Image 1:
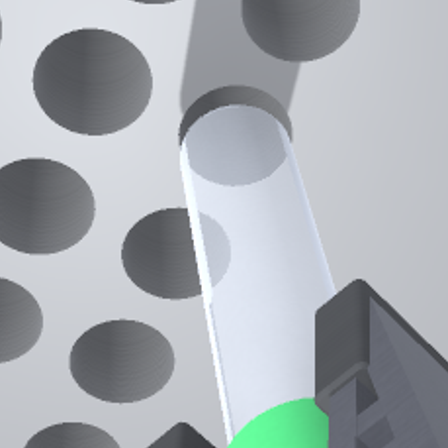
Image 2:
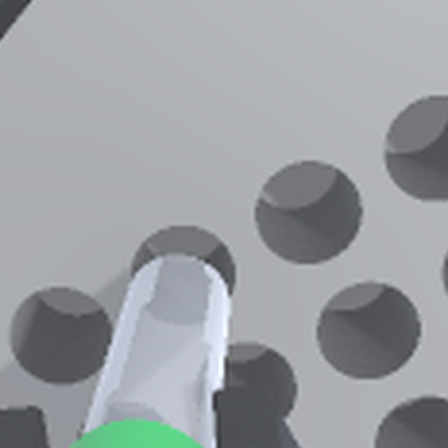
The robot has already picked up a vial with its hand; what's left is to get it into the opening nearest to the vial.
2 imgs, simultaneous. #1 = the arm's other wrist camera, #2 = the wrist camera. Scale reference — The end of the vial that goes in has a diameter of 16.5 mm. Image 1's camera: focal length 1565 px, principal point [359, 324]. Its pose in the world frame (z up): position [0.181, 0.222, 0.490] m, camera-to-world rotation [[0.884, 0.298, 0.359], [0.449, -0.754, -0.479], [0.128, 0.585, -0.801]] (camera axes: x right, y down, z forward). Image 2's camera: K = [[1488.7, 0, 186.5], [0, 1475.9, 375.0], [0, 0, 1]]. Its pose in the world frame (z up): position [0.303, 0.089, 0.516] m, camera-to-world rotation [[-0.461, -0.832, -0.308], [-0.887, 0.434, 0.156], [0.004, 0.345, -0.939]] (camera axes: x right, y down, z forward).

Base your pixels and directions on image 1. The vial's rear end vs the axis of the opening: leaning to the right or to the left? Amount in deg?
Right, 3°
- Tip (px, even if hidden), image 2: [178, 302]
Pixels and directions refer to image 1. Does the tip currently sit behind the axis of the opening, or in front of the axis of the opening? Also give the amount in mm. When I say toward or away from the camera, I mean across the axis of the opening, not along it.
In front, 2.1 mm
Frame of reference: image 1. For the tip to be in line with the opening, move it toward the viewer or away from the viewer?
Away
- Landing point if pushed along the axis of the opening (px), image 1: [231, 125]
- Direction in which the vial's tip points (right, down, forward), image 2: [0.06, -0.35, 0.94]
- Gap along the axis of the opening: 8.4 mm
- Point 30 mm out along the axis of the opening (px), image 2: [183, 333]
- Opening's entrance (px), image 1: [235, 136]
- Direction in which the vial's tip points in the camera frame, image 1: [-0.17, -0.55, 0.82]
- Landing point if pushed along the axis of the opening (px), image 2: [178, 287]
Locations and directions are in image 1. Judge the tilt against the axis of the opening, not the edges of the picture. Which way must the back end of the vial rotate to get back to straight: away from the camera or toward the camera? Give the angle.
Away from the camera, 2°
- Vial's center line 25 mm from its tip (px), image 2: [167, 354]
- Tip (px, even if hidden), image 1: [235, 153]
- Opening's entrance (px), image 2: [183, 275]
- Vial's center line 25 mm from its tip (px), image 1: [255, 239]
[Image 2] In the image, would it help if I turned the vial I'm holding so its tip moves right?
No
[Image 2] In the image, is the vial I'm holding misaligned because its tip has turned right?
Yes
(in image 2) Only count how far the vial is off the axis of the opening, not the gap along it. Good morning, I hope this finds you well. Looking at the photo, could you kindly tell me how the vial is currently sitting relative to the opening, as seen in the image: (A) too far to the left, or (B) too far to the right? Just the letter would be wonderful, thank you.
A
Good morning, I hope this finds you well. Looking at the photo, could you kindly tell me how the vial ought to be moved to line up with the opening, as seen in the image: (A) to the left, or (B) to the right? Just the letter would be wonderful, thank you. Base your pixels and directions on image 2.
B
